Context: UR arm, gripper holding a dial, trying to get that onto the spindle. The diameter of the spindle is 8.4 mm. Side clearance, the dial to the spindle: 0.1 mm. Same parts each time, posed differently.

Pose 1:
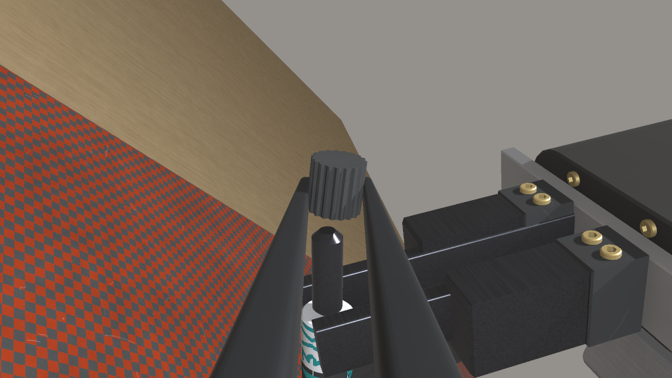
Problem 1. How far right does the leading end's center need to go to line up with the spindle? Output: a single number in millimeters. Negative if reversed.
-1.6
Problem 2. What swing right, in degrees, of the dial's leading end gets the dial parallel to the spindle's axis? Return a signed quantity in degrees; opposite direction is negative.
6
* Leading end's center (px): (333, 209)

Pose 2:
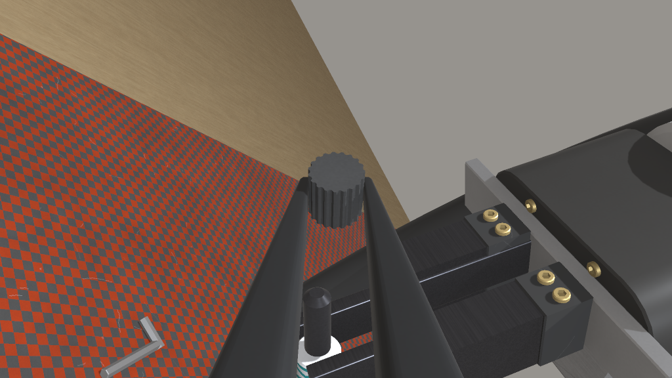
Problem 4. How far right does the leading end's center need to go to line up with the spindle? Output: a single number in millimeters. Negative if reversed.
-5.1
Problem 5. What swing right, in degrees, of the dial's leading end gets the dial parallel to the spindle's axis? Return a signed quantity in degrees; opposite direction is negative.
1
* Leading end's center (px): (335, 208)

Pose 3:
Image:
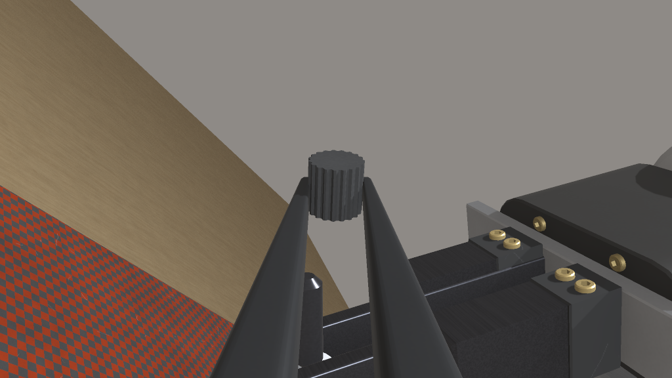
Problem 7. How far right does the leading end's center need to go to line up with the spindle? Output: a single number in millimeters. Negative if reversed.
-7.4
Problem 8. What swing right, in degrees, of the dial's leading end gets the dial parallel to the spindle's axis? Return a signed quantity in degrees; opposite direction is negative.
2
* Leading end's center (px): (334, 209)

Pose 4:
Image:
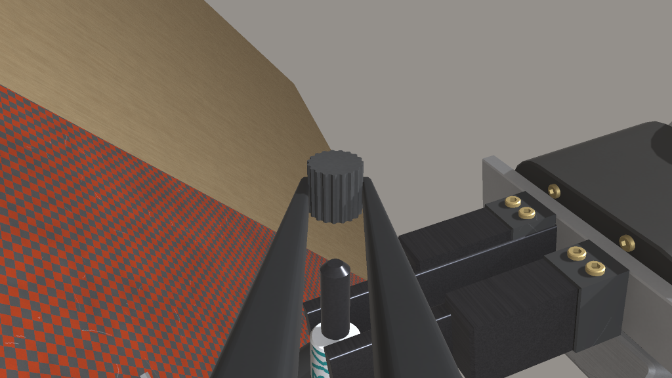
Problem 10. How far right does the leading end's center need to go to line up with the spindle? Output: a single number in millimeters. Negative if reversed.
0.0
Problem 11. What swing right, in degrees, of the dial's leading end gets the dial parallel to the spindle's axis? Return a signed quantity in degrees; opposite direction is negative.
0
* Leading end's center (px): (335, 209)

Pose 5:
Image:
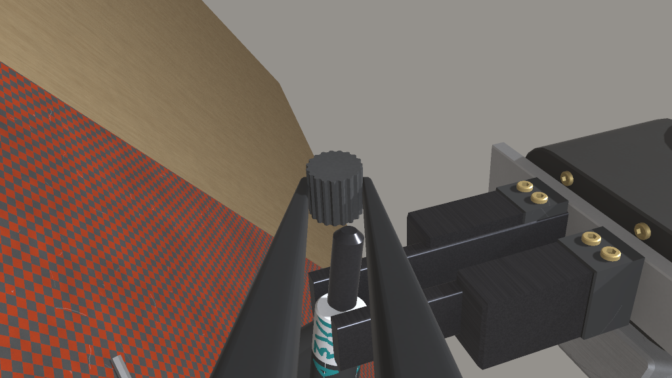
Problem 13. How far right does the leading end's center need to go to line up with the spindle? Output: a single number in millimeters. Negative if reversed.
3.9
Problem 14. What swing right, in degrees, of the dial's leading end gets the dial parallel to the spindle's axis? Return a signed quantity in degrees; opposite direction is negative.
-6
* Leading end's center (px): (336, 209)

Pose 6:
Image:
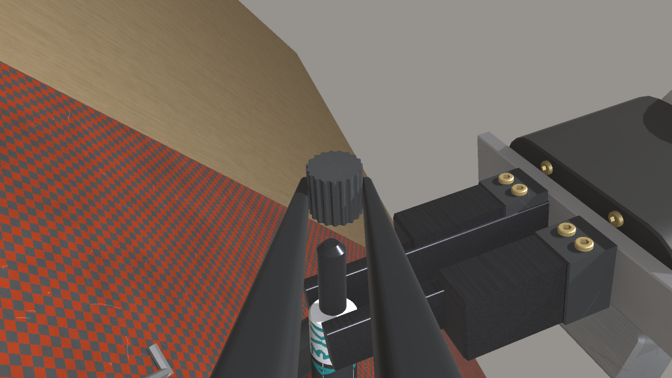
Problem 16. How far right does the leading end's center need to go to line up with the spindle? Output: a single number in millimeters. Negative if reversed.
-1.6
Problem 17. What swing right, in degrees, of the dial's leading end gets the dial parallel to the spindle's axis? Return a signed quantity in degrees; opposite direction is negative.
-1
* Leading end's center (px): (336, 209)

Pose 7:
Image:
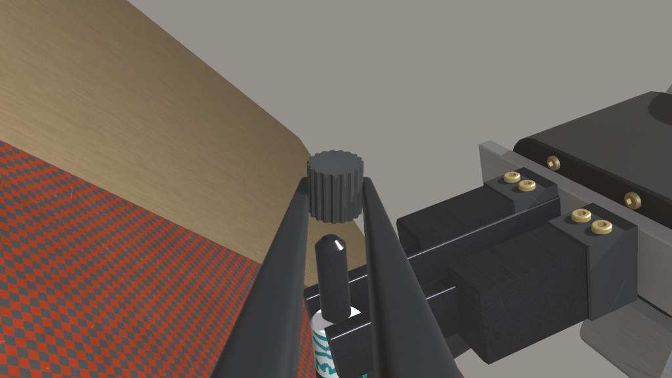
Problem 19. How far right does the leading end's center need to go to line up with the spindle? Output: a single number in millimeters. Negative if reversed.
-2.1
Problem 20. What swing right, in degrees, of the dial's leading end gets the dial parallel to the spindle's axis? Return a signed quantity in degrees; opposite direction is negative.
4
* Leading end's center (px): (335, 209)

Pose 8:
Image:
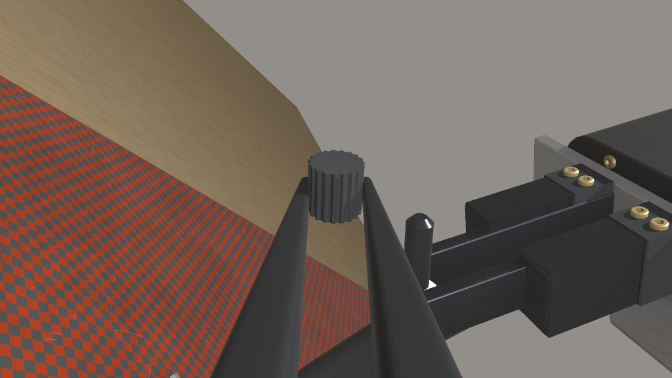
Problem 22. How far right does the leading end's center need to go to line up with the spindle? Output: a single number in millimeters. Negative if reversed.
23.7
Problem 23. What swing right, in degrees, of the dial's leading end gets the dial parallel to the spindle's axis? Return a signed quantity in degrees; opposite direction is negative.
2
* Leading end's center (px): (334, 209)
